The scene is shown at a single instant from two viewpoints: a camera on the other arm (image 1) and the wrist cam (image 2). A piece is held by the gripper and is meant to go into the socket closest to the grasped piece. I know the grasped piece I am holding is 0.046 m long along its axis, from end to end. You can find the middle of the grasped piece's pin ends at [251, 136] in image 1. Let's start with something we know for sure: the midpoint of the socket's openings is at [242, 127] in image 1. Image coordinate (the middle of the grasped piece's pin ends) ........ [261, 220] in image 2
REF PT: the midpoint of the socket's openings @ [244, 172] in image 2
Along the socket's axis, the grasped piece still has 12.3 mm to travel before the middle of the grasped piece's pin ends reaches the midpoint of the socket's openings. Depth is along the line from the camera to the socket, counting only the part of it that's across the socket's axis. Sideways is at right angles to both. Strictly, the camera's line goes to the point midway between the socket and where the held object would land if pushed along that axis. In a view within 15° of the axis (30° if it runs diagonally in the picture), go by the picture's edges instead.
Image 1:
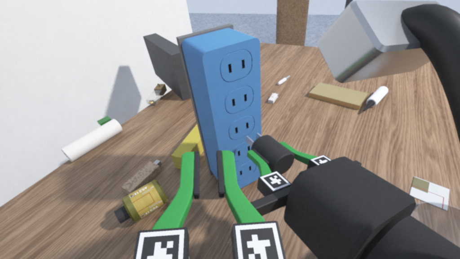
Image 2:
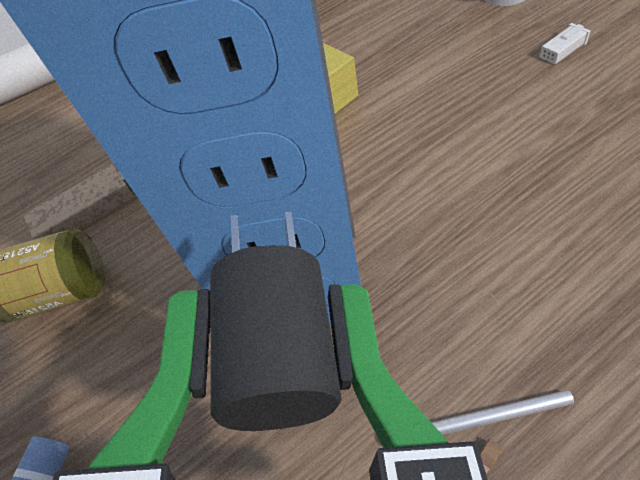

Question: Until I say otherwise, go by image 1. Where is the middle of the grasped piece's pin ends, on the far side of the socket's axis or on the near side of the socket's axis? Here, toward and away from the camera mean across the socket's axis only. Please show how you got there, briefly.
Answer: Image 1: tip at [251, 136], socket at [242, 127]
Image 2: tip at [261, 220], socket at [244, 172]
Let g be the gap along the axis, d the offset away from image 1's camera, and s the offset downward in image 1
s ≈ 0.1 mm
In image 1 it looks 12.7 mm out along the axis: 0.73 g + 0.69 d = 12.7
In image 2 it looks 3.8 mm across the axis (right is positive): 0.73 d - 0.68 s = 3.8
Solving: g = 12.4 mm, d = 5.3 mm
Answer: far side

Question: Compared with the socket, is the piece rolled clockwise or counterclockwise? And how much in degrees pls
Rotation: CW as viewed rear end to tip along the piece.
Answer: clockwise, 13°

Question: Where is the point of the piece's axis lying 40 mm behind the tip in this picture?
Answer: [279, 161]

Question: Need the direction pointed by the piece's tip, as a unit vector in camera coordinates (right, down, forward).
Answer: [-0.52, -0.49, 0.70]

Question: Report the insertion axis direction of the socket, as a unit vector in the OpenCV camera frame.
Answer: [-0.49, -0.50, 0.71]

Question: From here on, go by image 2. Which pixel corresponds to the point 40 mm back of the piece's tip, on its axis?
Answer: [275, 381]

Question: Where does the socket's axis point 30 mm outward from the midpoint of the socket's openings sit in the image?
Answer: [246, 275]

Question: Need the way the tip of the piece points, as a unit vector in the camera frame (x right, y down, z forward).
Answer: [-0.13, -0.79, 0.59]

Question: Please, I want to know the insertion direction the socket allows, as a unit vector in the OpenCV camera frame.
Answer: [-0.10, -0.80, 0.59]

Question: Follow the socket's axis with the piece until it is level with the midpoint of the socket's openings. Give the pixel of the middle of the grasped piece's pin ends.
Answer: [259, 182]

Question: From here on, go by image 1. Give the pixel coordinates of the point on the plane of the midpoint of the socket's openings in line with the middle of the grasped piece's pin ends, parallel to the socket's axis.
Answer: [244, 130]

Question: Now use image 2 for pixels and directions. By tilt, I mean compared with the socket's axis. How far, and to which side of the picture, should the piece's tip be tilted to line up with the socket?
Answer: 2° to the right

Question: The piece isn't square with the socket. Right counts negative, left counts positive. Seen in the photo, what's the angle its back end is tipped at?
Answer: -2°
